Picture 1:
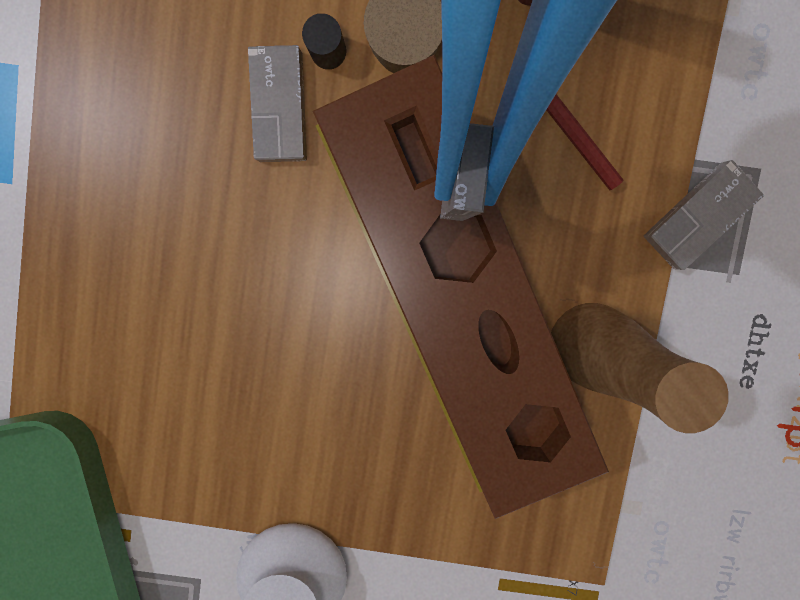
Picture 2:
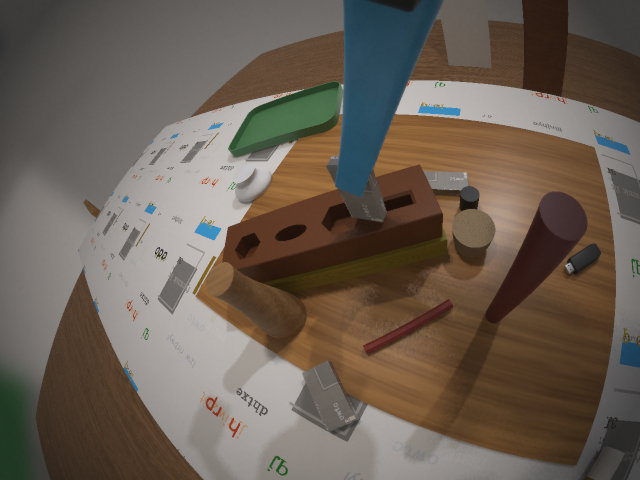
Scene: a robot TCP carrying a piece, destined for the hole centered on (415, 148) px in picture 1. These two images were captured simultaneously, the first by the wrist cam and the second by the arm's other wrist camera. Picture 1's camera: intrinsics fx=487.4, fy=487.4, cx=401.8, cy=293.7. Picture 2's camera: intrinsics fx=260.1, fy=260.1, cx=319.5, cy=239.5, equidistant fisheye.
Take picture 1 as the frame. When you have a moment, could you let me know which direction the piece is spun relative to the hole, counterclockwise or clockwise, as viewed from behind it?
Clockwise

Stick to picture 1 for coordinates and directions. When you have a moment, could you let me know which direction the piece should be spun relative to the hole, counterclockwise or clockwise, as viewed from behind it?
Counterclockwise

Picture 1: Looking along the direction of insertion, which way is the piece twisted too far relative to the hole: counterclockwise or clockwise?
clockwise

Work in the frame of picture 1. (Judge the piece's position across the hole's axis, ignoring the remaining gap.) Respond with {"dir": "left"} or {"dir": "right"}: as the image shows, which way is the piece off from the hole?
{"dir": "right"}

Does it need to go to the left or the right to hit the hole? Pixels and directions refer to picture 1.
left

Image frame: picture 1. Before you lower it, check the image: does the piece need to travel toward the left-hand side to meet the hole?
Yes

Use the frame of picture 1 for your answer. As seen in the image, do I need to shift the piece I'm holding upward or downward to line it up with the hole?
upward

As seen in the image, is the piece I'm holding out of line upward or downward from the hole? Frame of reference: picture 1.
downward

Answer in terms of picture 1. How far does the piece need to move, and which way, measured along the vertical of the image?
15 mm toward the top
